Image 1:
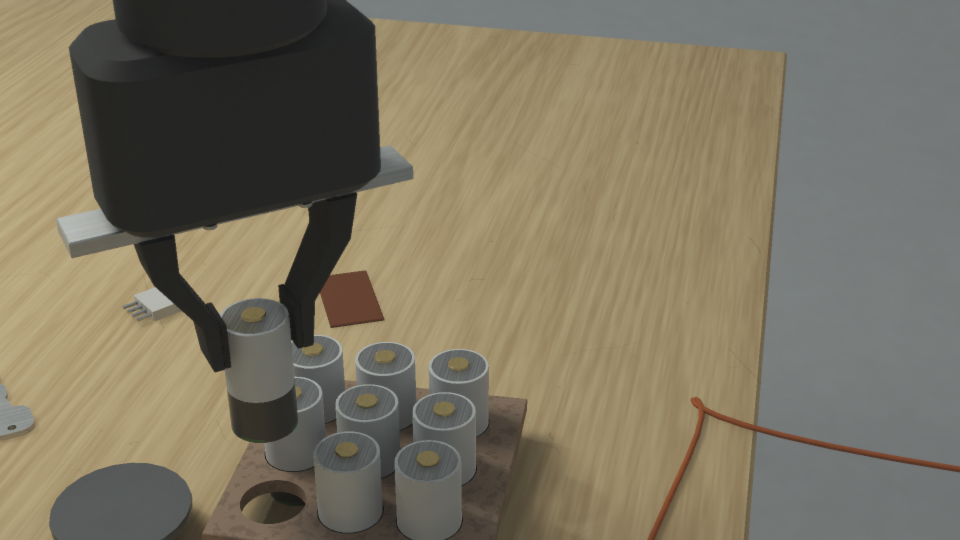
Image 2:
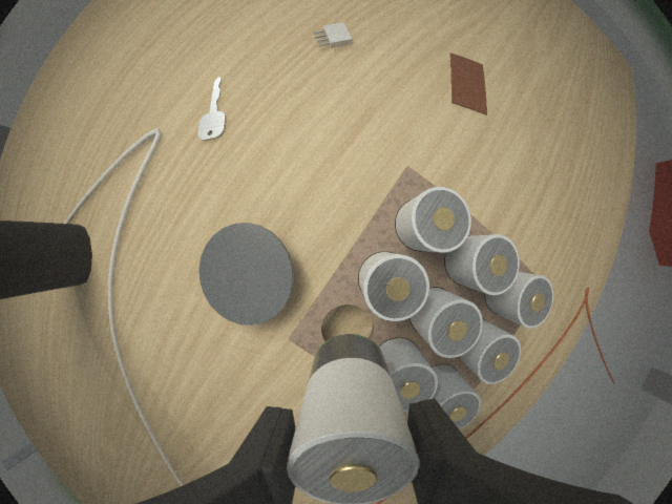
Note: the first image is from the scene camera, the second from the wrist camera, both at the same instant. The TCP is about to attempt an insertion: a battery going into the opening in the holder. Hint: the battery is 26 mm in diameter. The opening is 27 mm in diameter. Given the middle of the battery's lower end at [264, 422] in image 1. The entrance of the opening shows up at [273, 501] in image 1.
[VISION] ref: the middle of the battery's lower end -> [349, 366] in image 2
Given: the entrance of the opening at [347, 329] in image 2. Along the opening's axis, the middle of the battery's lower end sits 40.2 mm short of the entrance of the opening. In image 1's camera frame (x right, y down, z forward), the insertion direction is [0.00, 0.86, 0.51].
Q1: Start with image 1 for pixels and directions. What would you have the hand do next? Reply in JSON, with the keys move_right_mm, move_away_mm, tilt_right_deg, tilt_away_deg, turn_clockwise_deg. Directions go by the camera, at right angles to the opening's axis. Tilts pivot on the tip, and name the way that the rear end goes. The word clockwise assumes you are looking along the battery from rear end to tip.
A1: {"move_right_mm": 0.0, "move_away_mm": 0.1, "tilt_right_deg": 0, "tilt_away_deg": 0, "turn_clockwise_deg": 0}
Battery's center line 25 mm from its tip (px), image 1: [259, 370]
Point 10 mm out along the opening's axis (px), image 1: [271, 482]
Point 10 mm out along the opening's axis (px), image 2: [347, 336]
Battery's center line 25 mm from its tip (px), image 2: [350, 406]
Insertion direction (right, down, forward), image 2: [0.03, -0.03, 1.00]
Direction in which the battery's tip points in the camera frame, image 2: [0.03, -0.04, 1.00]
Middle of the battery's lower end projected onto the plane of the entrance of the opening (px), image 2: [347, 329]
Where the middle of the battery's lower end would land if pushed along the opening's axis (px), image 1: [273, 501]
